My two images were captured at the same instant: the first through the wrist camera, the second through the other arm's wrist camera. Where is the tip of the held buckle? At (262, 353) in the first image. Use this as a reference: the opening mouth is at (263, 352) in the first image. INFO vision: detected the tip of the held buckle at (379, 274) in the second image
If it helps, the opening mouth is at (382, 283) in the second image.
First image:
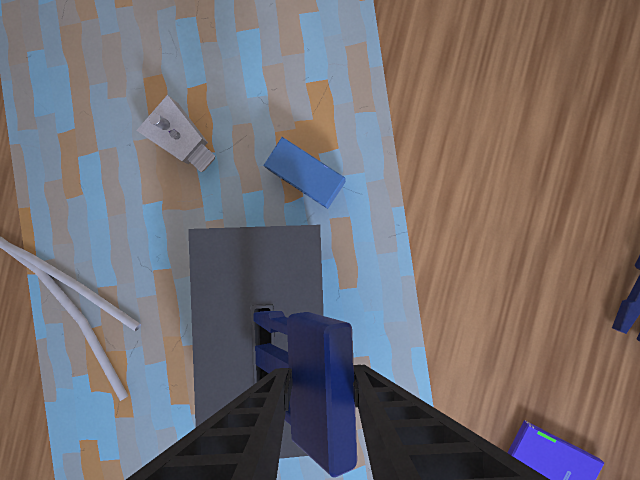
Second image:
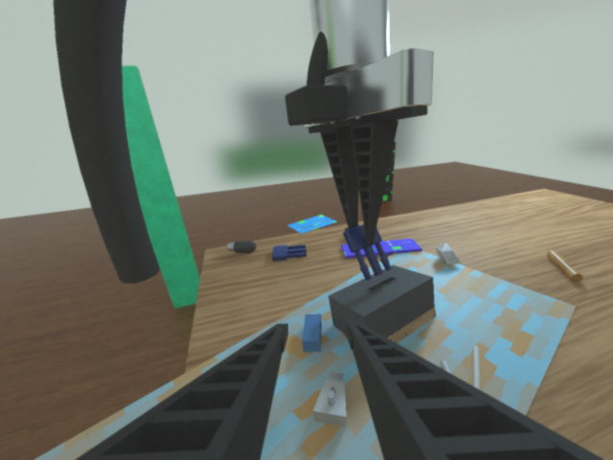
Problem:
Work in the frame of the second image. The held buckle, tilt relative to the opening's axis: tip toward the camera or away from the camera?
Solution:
toward

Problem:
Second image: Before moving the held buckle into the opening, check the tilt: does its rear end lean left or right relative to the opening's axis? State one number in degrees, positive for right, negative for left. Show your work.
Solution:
Tip at (379, 274)
50 mm back along its center line: (359, 228)
If it were straight, that would be at (373, 226)
The difference has a component of 15.2 px left
At about 1.03 px/mm, that's 15.2 / 1.03 = 14.8 mm
Its rear end leans asin(14.8 / 50) = 17° that way, so its tip points right
=> -17

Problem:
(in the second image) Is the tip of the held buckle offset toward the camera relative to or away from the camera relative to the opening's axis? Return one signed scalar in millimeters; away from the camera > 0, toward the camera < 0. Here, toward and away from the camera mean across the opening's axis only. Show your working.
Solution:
The second image: tip at (379, 274), opening at (382, 283)
The first image: tip at (262, 353), opening at (263, 352)
Let g be the gap along the axis, d the offset away from the second image's camera, and s the offset to the right in the second image
s ≈ -1.9 mm
In the second image it looks 9.1 mm out along the axis: 0.89 g + 0.46 d = 9.1
In the first image it looks -0.4 mm across the axis (right is positive): 0.85 d - 0.53 s = -0.4
Solving: g = 11.1 mm, d = -1.7 mm
=> -1.7
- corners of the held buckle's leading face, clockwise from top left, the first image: (253, 312), (268, 310), (271, 393), (256, 397)
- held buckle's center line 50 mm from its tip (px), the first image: (337, 396)
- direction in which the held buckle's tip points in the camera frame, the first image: [-0.53, 0.03, 0.85]
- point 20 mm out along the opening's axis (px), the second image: (380, 265)
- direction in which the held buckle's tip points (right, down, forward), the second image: [0.38, 0.92, -0.12]
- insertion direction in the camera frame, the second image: [0.16, 0.95, 0.26]
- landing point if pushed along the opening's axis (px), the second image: (380, 284)
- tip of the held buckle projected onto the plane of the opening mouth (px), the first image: (263, 345)

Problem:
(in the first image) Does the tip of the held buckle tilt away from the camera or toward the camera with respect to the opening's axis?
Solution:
away

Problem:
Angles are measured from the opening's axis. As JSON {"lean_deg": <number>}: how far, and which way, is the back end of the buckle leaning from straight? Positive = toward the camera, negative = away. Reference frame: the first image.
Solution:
{"lean_deg": 5}
